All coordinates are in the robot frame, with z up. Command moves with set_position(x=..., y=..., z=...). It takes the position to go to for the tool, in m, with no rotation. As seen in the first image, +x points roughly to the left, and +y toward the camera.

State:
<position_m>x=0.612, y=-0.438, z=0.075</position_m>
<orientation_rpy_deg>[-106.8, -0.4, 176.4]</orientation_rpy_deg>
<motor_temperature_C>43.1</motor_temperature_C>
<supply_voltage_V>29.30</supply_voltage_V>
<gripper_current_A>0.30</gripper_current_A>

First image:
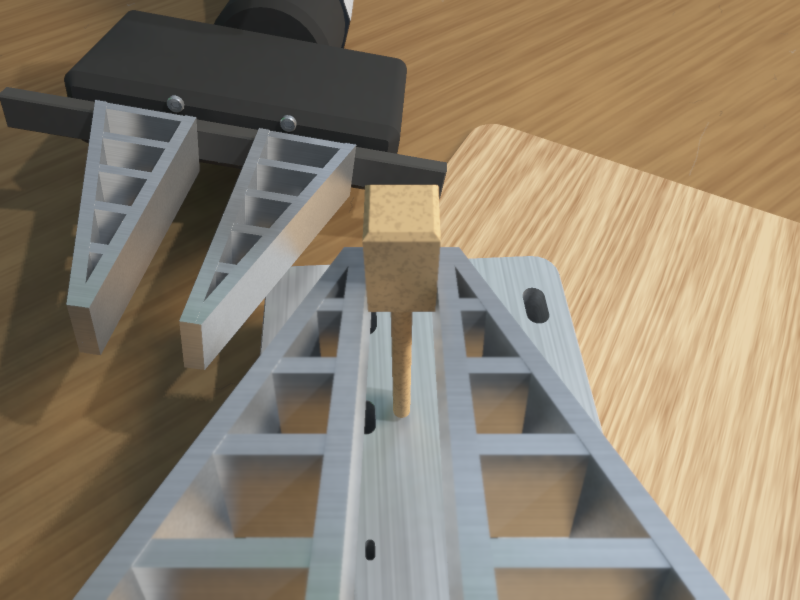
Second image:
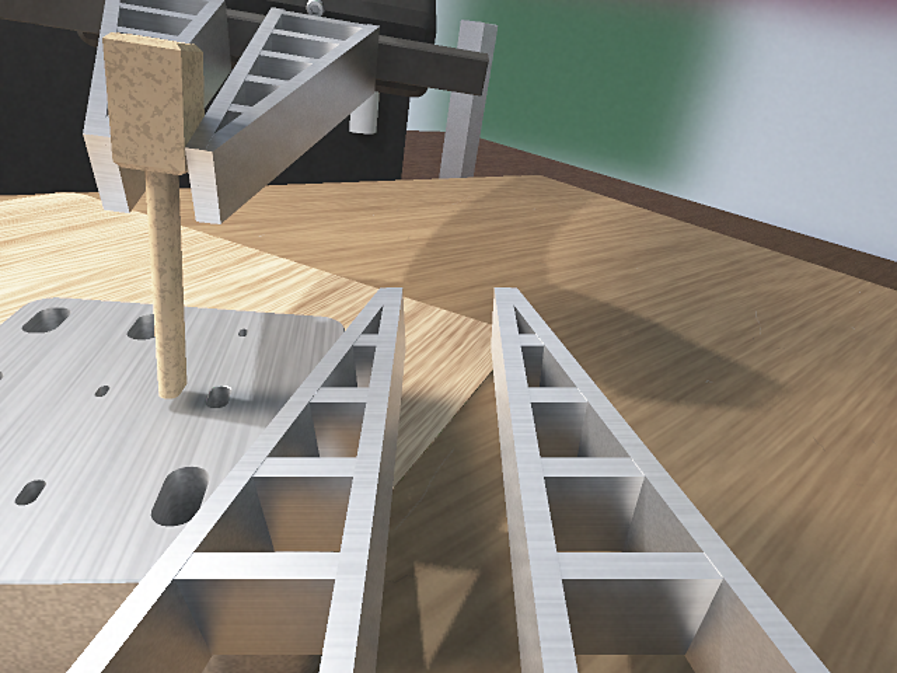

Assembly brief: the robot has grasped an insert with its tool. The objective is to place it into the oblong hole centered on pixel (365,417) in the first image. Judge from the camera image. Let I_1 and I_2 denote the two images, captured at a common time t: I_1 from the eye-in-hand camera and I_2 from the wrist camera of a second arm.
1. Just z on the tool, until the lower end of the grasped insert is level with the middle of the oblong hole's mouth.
set_position(x=0.612, y=-0.438, z=0.072)
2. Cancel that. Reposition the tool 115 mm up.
set_position(x=0.612, y=-0.438, z=0.190)
